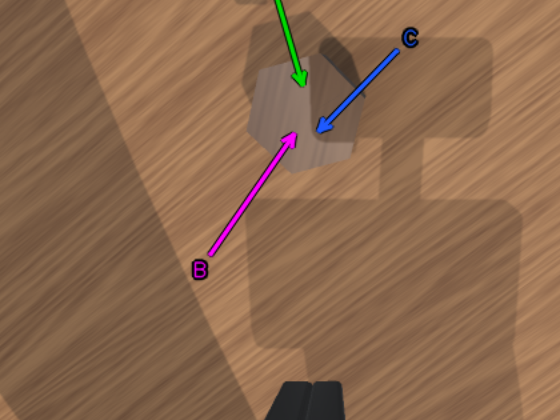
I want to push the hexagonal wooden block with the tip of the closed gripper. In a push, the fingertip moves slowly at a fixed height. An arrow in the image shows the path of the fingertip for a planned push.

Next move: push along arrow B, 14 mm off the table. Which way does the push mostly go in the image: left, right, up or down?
up

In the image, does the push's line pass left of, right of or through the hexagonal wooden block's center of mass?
Through it

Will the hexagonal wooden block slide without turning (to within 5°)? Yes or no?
Yes
